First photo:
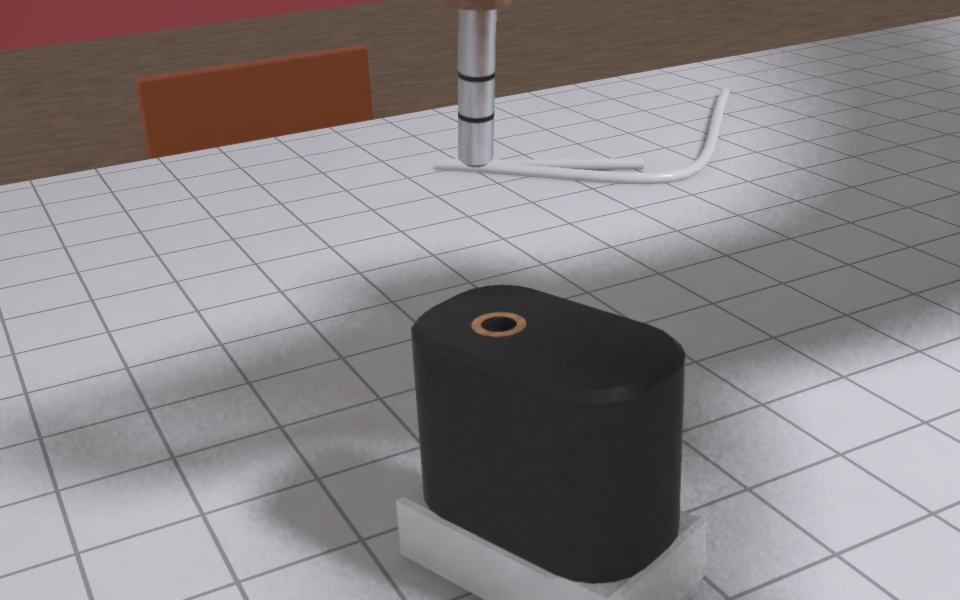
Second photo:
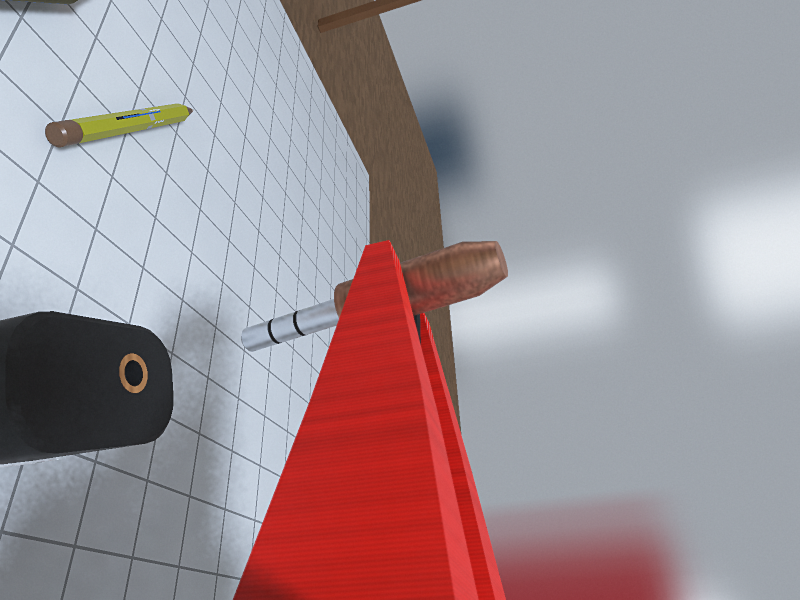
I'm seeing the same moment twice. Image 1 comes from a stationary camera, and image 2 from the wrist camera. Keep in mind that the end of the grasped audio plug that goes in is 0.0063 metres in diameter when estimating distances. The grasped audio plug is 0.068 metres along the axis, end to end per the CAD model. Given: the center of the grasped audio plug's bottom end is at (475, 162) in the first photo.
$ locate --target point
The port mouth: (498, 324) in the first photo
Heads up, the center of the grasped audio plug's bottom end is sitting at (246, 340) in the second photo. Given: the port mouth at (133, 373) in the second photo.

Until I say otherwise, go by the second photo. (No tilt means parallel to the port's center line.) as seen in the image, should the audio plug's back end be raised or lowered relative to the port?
it should be lowered.

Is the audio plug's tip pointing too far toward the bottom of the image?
Yes

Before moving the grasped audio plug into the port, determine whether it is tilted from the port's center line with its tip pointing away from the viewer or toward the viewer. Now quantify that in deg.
7° away

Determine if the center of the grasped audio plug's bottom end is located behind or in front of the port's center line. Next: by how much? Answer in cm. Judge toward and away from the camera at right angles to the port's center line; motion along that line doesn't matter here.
0.18 cm behind
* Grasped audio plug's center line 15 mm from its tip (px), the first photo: (476, 83)
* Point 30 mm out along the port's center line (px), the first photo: (492, 176)
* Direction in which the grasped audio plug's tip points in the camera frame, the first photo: [-0.01, 0.84, 0.54]
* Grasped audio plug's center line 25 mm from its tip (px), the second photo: (329, 314)
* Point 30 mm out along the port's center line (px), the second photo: (233, 354)
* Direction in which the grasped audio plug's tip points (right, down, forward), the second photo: [-0.89, 0.28, 0.35]
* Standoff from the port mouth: 3.33 cm
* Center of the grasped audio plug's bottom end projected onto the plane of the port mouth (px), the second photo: (136, 361)
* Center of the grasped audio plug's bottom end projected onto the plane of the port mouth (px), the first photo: (483, 328)

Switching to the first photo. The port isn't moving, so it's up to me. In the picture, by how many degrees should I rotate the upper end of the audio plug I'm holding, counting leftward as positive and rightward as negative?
3°

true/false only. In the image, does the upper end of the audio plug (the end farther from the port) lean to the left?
false
